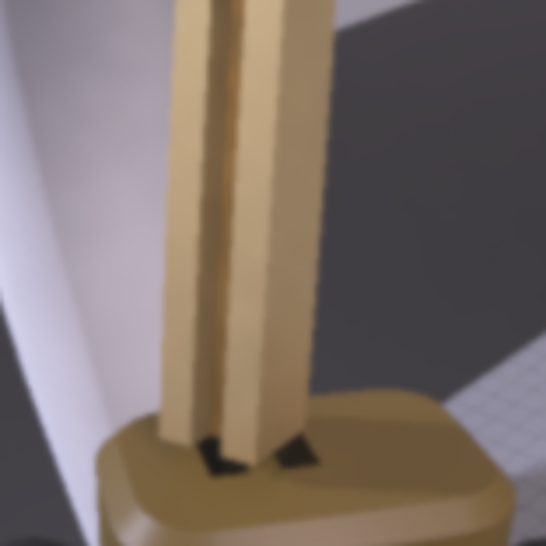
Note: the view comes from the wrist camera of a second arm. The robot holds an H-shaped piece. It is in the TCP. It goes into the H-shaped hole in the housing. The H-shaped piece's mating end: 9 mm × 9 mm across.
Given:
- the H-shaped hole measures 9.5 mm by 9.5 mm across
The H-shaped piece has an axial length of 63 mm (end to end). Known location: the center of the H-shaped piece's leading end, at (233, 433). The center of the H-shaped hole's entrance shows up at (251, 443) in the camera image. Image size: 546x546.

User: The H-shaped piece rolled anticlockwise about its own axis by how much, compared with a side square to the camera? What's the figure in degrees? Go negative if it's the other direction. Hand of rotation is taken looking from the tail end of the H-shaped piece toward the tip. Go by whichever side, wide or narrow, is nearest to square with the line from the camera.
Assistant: -29

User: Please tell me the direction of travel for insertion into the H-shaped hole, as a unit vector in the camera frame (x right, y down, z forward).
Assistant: [-0.04, 0.92, 0.38]

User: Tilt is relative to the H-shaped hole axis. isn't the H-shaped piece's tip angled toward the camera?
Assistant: yes

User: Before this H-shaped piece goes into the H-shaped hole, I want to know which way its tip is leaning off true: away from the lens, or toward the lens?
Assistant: Toward the lens

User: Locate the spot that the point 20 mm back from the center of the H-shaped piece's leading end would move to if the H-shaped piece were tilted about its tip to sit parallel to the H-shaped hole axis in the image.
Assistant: (240, 205)

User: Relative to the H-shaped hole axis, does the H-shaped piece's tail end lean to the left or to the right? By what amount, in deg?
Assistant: 1 degree right

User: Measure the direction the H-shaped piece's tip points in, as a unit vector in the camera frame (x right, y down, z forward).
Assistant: [-0.06, 0.96, 0.29]

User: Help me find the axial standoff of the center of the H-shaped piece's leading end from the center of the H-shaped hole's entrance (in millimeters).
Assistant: 1.1

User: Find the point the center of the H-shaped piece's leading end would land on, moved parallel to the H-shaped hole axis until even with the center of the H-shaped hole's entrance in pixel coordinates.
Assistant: (233, 444)

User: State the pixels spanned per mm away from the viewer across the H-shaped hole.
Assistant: 5.8

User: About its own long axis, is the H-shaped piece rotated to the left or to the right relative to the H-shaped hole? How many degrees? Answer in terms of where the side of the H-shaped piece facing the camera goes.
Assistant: 44 degrees left

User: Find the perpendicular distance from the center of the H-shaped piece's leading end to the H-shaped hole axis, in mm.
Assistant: 1.6
